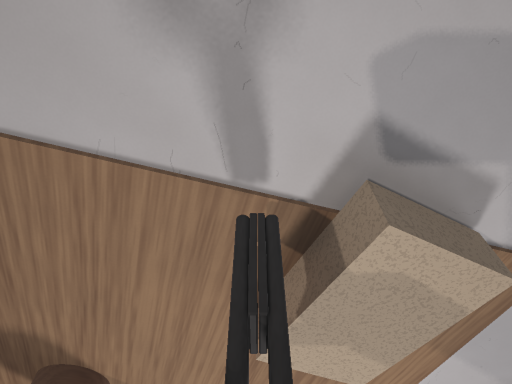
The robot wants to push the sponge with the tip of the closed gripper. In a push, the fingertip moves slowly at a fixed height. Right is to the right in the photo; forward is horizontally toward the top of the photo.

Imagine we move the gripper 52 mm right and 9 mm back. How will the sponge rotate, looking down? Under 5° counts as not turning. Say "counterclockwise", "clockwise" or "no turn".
clockwise

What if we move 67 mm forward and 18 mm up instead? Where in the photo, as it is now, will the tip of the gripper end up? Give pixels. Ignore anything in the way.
(258, 47)
